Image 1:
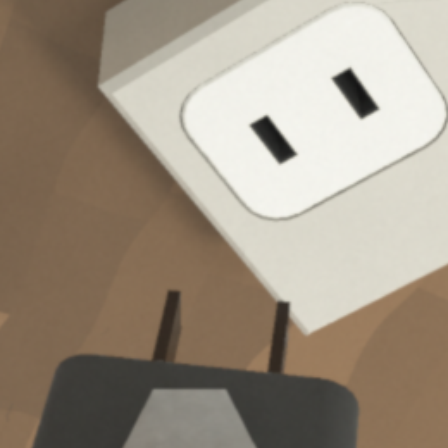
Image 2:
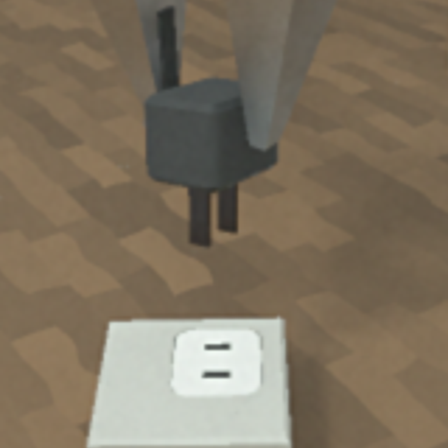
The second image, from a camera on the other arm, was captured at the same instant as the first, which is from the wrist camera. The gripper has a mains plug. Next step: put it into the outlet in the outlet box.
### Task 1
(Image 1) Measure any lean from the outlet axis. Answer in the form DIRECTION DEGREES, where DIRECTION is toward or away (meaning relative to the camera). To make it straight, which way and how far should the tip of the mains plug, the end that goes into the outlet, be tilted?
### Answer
away 3

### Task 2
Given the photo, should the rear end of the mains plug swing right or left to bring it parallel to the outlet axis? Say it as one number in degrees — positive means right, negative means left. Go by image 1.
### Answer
9

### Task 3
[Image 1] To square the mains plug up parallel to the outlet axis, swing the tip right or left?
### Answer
Left

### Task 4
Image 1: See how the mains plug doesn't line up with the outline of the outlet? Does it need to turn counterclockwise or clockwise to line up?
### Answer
counterclockwise

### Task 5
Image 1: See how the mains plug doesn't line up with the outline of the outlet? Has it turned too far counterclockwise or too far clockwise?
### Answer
clockwise

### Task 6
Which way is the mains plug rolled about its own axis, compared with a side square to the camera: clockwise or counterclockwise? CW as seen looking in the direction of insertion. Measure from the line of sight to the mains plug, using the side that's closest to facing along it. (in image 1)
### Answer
Counterclockwise

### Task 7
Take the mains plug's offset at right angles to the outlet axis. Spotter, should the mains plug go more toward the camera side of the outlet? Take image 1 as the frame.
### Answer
Yes

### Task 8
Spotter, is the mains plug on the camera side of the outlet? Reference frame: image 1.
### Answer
No

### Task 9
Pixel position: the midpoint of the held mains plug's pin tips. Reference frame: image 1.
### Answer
(229,313)

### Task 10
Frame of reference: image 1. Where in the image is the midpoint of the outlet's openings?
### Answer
(314,117)

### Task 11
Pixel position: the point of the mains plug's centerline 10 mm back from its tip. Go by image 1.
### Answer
(217,375)

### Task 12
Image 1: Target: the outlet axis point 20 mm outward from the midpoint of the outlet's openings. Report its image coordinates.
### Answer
(326,204)

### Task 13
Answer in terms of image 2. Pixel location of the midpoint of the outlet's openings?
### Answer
(217,360)

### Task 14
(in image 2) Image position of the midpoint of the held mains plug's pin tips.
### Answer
(214,238)

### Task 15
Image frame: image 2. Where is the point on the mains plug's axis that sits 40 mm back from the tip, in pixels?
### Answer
(212,95)

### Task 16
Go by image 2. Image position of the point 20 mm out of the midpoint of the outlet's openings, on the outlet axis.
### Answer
(214,300)

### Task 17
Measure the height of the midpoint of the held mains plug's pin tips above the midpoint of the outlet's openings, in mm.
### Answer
30.8 mm

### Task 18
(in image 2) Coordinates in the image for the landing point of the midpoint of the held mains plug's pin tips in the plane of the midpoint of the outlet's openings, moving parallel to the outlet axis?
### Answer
(218,330)

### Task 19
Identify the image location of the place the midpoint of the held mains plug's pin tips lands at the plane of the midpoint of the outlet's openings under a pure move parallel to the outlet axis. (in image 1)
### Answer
(223,167)
